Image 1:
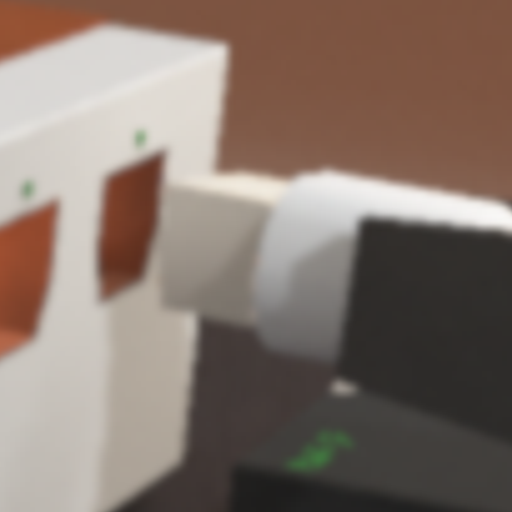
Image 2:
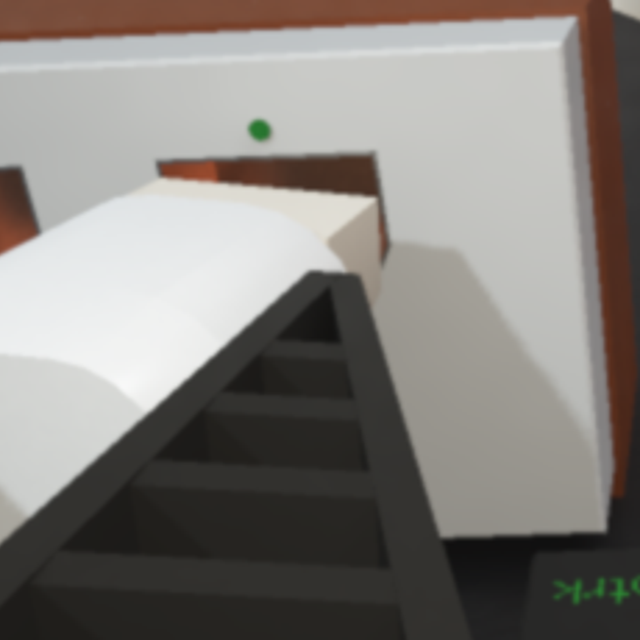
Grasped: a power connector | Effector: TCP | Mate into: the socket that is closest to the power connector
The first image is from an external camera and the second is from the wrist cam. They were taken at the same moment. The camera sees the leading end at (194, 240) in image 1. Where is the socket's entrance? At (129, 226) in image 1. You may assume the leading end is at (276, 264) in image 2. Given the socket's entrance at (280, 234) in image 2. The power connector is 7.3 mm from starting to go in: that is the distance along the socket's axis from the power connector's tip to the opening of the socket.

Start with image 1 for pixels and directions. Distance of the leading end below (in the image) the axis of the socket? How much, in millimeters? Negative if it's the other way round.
0.2
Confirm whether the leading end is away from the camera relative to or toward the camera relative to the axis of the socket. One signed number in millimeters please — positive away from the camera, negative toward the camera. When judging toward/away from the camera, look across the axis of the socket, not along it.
1.8
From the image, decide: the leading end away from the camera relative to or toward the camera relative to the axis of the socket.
away
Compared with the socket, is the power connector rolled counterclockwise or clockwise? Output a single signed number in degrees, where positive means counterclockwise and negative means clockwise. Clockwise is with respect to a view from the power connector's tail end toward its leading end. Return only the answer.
-6
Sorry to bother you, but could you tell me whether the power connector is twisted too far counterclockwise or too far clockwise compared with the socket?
Clockwise
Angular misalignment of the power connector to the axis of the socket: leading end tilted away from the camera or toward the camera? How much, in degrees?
6 degrees away
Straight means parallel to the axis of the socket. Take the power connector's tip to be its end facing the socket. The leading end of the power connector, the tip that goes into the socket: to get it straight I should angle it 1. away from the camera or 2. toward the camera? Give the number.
2
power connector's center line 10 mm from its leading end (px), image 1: (276, 256)
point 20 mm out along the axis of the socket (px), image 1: (298, 258)
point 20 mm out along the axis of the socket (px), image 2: (207, 308)
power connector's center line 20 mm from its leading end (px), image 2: (170, 345)
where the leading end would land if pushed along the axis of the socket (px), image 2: (299, 239)
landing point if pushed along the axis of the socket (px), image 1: (133, 228)
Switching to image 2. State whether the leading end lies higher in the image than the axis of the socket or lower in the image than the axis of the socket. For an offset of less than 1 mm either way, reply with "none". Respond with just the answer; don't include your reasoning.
none
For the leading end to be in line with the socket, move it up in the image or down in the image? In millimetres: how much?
0.5 mm up
